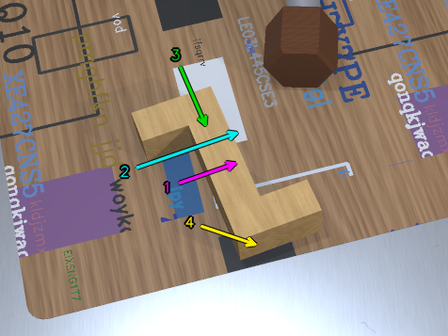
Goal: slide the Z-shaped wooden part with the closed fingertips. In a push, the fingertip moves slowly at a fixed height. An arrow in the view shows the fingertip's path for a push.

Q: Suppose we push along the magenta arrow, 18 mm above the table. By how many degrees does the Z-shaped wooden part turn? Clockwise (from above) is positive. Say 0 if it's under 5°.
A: 0
